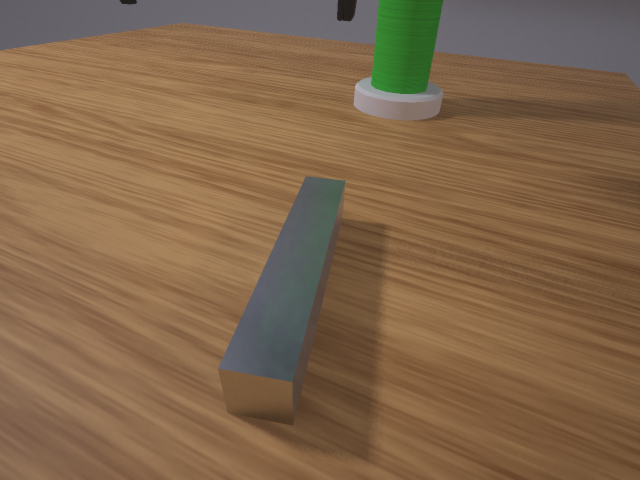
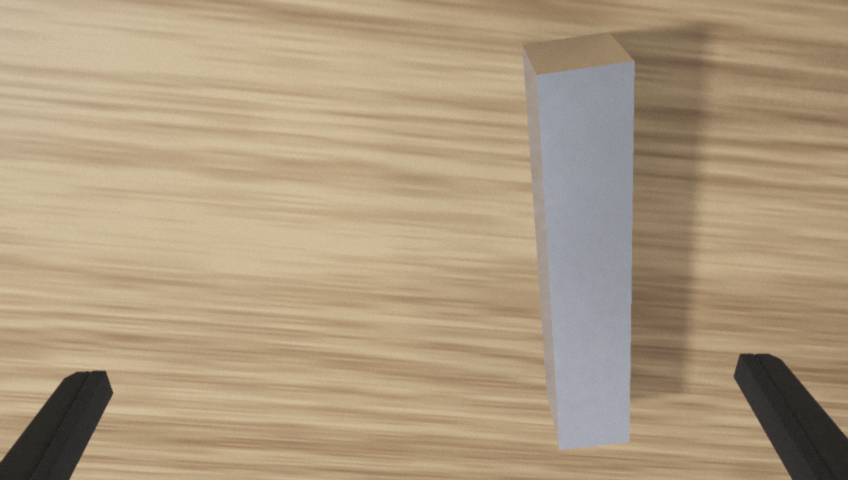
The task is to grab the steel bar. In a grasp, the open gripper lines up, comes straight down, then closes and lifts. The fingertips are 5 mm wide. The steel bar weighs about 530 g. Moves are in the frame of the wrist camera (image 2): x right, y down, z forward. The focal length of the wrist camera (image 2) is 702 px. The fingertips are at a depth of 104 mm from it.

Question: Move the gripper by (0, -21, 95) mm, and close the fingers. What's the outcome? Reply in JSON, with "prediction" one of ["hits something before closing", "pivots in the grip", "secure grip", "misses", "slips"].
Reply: {"prediction": "hits something before closing"}

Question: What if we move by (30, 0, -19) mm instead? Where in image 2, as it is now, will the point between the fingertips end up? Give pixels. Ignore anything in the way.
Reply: (672, 401)
